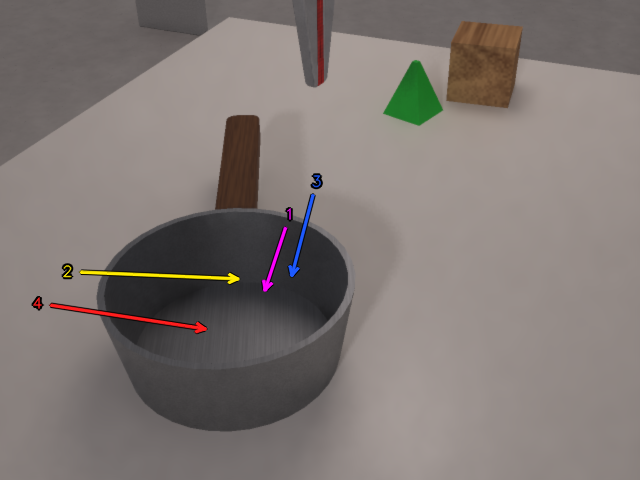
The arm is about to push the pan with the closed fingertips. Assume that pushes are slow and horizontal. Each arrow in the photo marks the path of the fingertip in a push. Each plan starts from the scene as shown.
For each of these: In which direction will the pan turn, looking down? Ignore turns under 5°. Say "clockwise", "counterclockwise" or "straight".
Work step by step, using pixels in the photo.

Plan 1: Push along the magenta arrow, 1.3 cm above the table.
Center of mass: (233, 310)
Path: (285, 228) to (265, 289)
Looking along the push, its line passes 1.1 cm left of the center of mass.
Pushing on the left turns it clockwise.
Answer: clockwise

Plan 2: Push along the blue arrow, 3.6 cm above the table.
Center of mass: (233, 310)
Path: (312, 195) to (291, 275)
Looking along the push, its line passes 2.9 cm left of the center of mass.
Pushing on the left turns it clockwise.
Answer: clockwise
